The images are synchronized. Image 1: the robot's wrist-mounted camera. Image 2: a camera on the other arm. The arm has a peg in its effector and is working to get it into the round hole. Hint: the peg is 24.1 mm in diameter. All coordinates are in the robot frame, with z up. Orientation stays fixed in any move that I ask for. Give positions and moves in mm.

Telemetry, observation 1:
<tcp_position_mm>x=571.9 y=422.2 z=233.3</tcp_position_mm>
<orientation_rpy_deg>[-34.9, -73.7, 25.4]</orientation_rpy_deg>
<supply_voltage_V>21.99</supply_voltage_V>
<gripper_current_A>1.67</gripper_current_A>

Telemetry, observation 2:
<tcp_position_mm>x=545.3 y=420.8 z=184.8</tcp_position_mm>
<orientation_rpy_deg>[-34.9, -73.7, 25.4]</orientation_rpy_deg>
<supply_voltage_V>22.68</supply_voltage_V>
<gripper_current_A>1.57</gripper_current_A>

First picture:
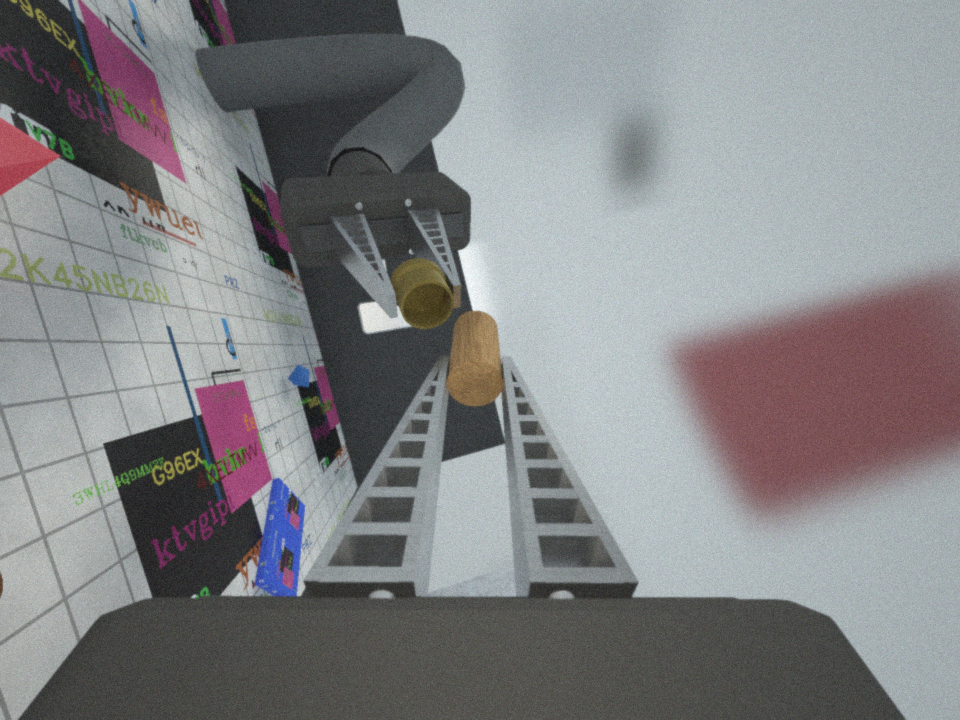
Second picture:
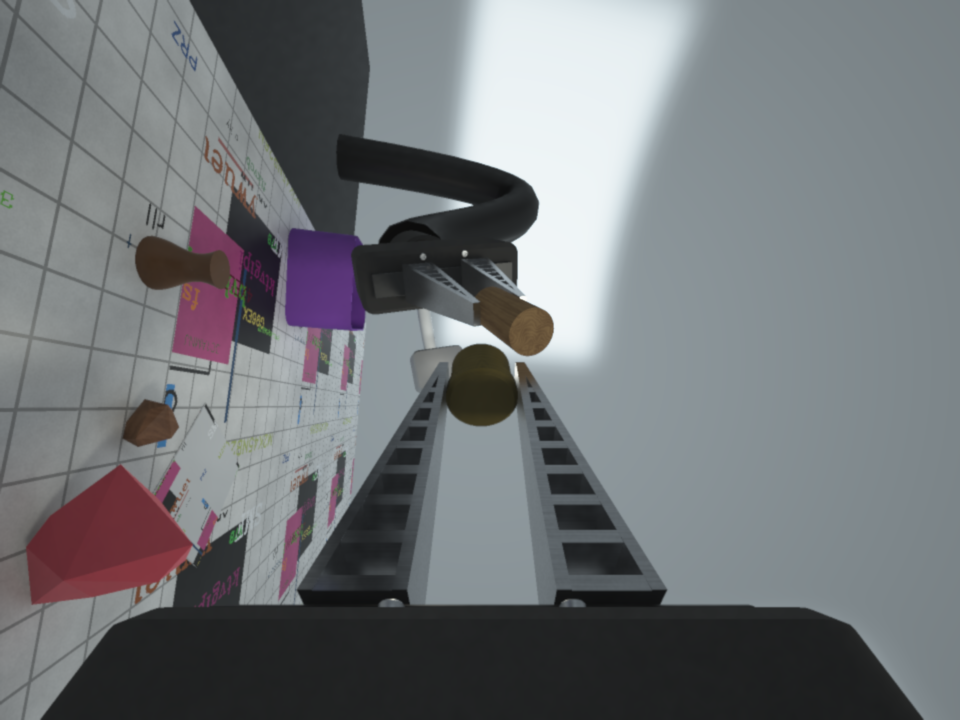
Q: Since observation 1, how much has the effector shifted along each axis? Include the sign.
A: x=-26.6 y=-1.4 z=-48.5
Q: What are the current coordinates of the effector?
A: x=545.3 y=420.8 z=184.8
